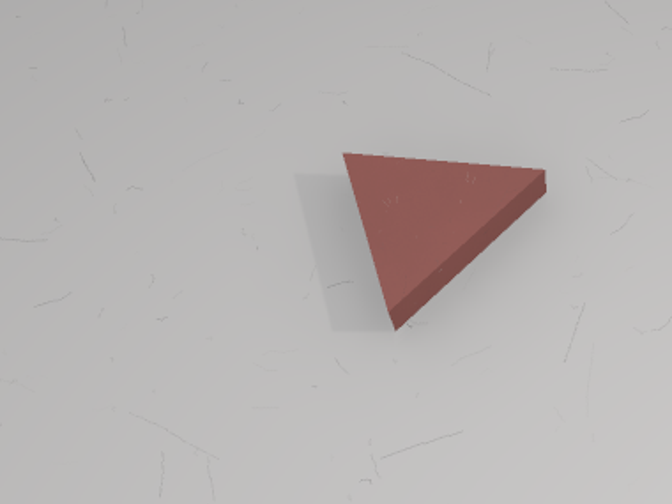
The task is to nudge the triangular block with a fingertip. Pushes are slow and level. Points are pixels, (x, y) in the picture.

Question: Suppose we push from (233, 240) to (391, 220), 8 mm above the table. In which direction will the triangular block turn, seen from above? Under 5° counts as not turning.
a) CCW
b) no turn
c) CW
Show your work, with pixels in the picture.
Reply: In the picture, it goes mostly right.
The center of mass is at (428, 219).
The push's line passes through the center of mass.
Pushing right, through the center of mass, slides it with almost no turn.
Answer: b
